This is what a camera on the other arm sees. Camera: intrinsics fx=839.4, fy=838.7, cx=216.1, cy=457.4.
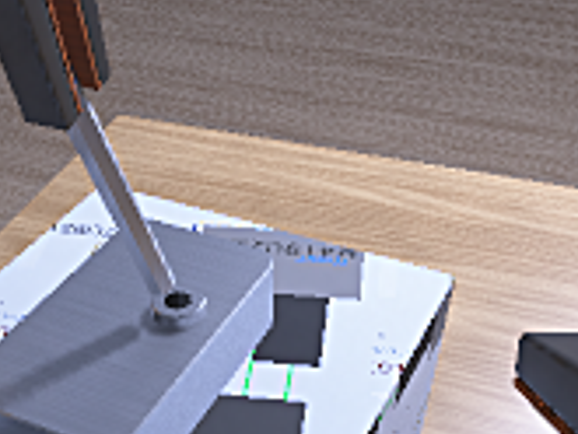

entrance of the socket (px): (178,300)
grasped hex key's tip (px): (163,288)
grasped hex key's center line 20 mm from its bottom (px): (129,219)
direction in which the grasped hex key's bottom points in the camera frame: [0.32, 0.60, 0.74]
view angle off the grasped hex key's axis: 54 deg
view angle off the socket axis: 53 deg
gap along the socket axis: 3.8 mm
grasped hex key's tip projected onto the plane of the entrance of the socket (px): (164,301)
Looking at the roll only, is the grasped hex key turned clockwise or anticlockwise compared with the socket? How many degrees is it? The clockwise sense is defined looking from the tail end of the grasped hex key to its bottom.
Unclear from this view: probably between 6 deg clockwise and 41 deg anticlockwise. I'd look again from closer, or from another side.
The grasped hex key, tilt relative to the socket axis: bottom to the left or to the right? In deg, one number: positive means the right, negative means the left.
18
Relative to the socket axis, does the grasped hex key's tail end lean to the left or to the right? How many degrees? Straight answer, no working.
18 deg left
